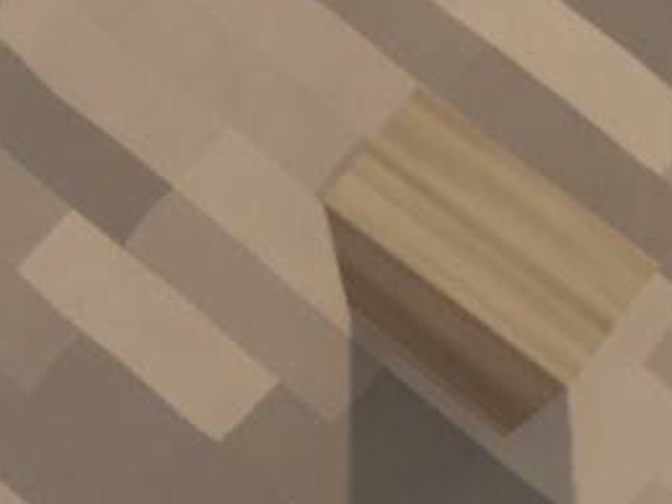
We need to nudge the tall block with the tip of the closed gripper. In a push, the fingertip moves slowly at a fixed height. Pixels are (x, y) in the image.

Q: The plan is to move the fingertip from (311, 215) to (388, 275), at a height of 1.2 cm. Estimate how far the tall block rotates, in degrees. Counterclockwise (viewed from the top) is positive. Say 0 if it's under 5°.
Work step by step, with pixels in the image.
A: In the image, it goes mostly right.
The center of mass is at (470, 297). Projected to the push's height, it's at (459, 330).
The push's line passes through the center of mass.
Pushing right, through the center of mass, slides it with almost no turn.
Answer: 0
